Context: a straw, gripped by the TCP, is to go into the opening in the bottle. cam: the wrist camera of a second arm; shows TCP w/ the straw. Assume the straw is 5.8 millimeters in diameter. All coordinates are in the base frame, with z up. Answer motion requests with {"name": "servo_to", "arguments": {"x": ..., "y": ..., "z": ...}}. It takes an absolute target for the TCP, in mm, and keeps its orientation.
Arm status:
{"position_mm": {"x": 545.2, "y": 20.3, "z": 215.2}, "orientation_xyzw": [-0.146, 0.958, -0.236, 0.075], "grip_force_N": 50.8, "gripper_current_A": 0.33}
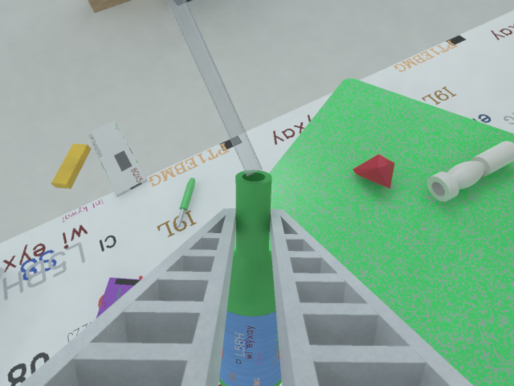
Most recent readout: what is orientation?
[-0.146, 0.958, -0.236, 0.075]
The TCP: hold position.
{"name": "servo_to", "arguments": {"x": 545.2, "y": 20.3, "z": 215.2}}
